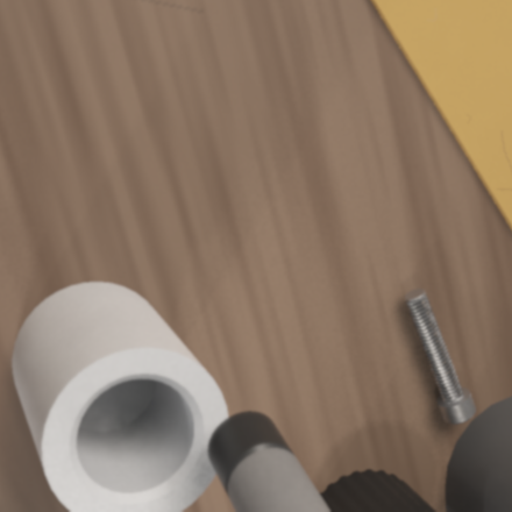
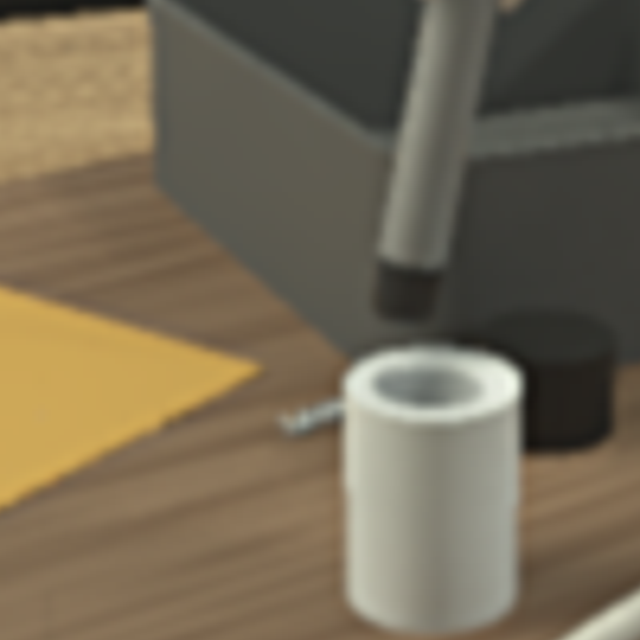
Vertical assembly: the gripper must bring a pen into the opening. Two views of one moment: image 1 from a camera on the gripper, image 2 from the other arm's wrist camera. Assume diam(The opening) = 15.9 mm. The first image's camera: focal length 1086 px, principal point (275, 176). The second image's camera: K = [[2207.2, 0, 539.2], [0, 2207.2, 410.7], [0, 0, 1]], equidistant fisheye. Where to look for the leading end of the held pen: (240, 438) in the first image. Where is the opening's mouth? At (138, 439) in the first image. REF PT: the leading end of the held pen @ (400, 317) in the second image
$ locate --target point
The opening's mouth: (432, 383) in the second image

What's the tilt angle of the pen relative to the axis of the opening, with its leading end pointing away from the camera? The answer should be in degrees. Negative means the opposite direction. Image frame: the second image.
-5
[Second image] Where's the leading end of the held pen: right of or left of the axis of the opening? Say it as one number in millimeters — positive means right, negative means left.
-5
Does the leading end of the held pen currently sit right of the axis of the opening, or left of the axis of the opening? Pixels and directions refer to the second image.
left
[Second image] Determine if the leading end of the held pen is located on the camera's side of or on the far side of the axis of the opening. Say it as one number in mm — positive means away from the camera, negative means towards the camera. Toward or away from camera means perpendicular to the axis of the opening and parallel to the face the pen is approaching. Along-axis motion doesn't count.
11
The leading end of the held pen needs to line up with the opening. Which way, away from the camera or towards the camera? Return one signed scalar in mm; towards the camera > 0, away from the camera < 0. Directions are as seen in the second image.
11
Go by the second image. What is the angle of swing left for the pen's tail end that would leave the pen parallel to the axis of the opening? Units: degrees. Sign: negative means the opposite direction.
10
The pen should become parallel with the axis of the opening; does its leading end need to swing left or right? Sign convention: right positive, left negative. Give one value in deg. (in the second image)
10
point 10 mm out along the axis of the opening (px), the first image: (155, 470)
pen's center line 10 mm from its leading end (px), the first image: (266, 484)
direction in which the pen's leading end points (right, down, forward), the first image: [-0.35, -0.35, 0.87]
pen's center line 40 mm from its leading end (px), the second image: (452, 53)
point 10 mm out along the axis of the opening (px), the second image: (433, 318)
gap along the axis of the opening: 6 mm
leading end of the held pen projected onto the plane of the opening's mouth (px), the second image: (400, 352)
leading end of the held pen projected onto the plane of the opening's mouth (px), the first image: (227, 422)
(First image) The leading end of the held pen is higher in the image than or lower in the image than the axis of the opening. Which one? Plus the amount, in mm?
higher, 1 mm
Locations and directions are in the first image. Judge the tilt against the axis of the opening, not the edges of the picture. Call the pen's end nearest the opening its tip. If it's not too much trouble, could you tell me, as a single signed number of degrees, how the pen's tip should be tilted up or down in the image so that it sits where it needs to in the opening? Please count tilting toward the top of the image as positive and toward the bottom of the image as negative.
-12°
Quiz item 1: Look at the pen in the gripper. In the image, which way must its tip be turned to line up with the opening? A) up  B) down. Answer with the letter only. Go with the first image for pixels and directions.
B
